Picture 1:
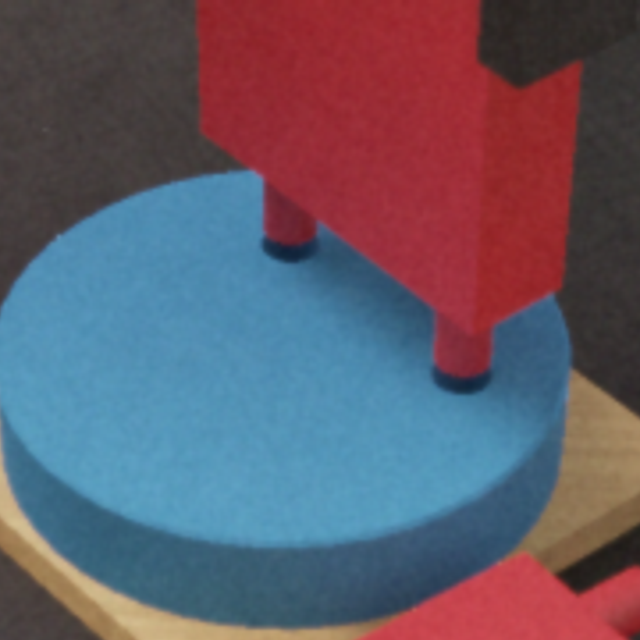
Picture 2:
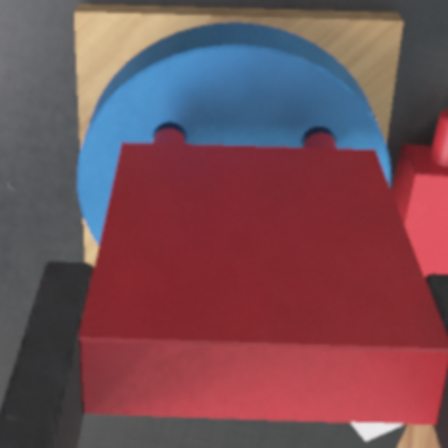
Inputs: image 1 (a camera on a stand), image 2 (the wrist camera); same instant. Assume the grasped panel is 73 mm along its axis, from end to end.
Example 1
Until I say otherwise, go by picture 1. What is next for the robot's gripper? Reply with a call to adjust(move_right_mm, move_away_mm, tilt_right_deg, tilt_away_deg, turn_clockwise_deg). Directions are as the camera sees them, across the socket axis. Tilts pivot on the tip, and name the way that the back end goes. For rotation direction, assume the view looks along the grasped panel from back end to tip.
adjust(0.0, 0.0, 0, 0, 0)
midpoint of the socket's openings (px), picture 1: [374, 307]
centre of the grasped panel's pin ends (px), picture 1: [374, 294]
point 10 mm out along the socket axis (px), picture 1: [376, 248]
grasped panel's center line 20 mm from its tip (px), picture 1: [378, 173]
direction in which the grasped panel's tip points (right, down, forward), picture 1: [-0.02, 0.60, 0.80]
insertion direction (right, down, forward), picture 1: [-0.02, 0.60, 0.80]
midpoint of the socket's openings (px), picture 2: [244, 139]
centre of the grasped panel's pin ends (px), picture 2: [244, 144]
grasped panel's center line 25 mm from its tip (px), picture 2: [248, 203]
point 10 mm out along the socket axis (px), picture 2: [245, 160]
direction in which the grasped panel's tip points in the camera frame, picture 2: [0.02, -0.39, 0.92]
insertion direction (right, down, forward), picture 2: [0.02, -0.39, 0.92]
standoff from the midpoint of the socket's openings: 2.3 mm
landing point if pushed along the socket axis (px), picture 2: [244, 139]
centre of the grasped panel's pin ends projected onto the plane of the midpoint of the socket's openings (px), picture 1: [374, 307]
